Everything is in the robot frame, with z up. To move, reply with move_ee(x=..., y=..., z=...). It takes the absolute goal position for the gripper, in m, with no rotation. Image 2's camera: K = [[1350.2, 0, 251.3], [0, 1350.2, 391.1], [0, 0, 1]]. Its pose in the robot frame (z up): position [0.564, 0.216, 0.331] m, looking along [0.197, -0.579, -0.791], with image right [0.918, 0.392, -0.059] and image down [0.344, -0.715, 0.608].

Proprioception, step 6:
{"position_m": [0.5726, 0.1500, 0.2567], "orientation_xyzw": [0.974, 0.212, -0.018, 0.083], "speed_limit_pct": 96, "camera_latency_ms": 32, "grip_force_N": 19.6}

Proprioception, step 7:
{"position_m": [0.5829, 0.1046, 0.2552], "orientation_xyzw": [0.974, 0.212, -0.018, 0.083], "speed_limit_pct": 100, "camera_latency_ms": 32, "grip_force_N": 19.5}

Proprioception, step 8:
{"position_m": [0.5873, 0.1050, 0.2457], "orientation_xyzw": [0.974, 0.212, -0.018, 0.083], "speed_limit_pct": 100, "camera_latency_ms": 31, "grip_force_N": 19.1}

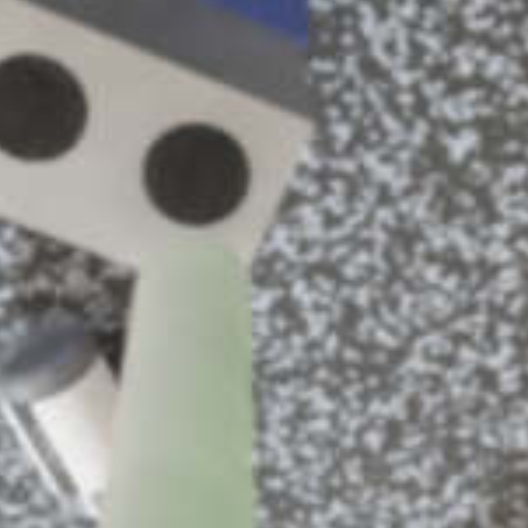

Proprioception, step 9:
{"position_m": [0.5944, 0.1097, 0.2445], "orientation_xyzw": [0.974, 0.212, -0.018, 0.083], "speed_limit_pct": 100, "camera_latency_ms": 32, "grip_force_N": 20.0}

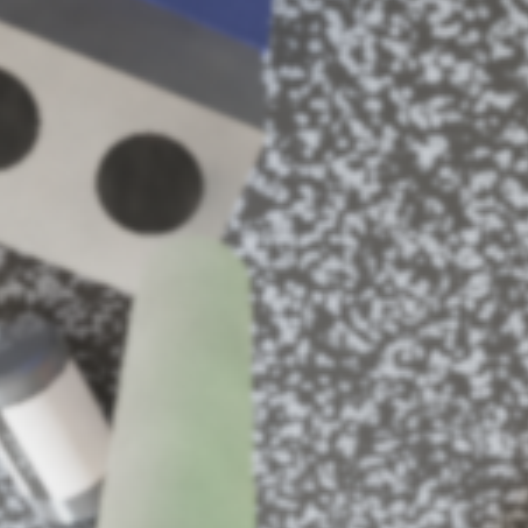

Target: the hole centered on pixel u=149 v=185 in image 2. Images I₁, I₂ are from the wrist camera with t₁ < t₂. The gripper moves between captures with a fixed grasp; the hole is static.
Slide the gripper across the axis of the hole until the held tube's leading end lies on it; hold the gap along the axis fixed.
move_ee(x=0.5825, y=0.1161, z=0.2434)
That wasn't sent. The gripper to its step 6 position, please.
move_ee(x=0.5726, y=0.1500, z=0.2567)
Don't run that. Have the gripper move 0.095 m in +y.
move_ee(x=0.5944, y=0.2047, z=0.2445)
